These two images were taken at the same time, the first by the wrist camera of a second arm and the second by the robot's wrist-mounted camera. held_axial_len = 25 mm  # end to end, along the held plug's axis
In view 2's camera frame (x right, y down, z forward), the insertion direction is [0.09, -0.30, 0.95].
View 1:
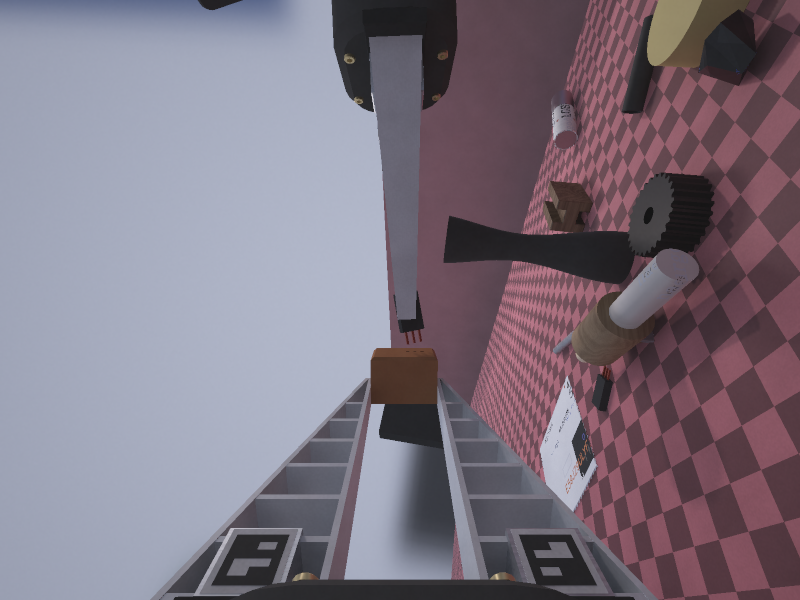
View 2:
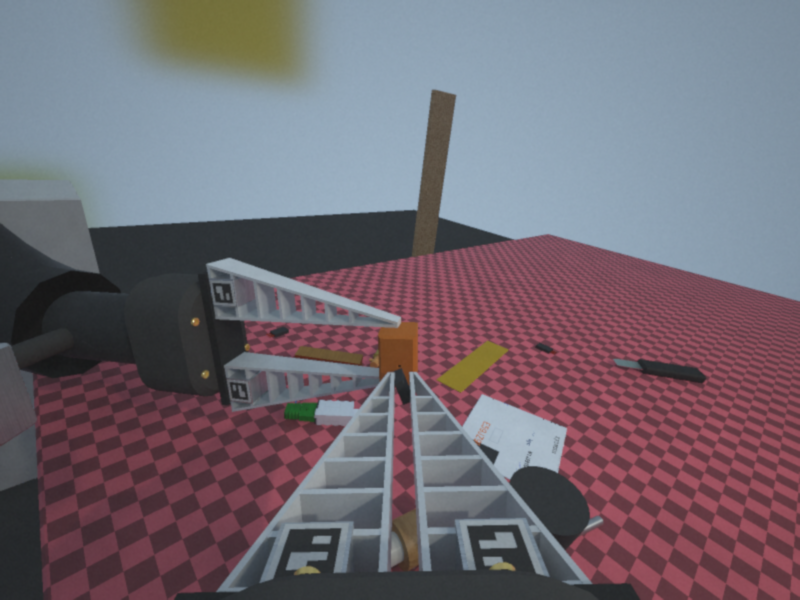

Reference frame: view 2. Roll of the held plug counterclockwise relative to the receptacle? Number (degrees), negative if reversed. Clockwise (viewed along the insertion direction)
21

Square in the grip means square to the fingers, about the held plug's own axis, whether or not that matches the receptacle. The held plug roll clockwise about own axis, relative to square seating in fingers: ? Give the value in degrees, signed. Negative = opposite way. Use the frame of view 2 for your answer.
-21

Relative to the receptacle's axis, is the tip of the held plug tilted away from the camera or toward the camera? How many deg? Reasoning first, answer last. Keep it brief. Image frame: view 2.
Tip at (401, 375)
20 mm back along its center line: (402, 388)
If it were straight, that would be at (397, 395)
The difference has a component of 7.3 px toward the camera
At about 1.84 px/mm, that's 7.3 / 1.84 = 4.0 mm
Its rear end leans asin(4.0 / 20) = 12° that way, so its tip points away from the camera
So: 12° away

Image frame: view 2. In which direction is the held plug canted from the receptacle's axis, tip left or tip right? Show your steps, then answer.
Tip at (401, 375)
20 mm back along its center line: (402, 388)
If it were straight, that would be at (397, 395)
The difference has a component of 3.6 px right
At about 2.09 px/mm, that's 3.6 / 2.09 = 1.7 mm
Its rear end leans asin(1.7 / 20) = 5° that way, so its tip points left
So: Left

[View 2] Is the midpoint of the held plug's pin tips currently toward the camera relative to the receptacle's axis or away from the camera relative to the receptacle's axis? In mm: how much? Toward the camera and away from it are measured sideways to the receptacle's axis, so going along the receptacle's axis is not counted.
0.5 mm toward
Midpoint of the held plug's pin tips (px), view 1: (414, 343)
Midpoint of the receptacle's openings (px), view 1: (415, 351)
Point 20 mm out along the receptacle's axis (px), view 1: (415, 311)
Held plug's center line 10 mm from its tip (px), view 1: (410, 323)
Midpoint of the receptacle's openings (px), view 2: (399, 372)
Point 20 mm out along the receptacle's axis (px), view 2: (395, 391)
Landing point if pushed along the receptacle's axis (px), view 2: (402, 372)
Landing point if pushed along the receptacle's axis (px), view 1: (414, 350)
